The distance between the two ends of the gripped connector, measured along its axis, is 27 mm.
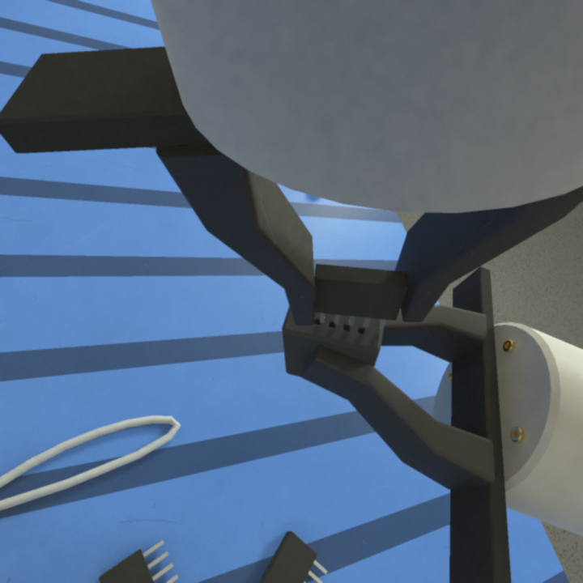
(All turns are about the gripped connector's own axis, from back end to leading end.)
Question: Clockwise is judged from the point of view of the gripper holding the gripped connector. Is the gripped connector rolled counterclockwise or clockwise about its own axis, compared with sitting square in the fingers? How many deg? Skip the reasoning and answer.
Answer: Clockwise, 8°
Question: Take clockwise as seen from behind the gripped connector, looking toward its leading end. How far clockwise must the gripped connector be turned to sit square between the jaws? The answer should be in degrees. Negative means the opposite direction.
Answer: -8
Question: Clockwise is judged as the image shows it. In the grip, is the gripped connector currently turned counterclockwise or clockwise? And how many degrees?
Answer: Clockwise, 8°
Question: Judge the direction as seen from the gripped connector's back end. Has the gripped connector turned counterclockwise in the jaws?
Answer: No
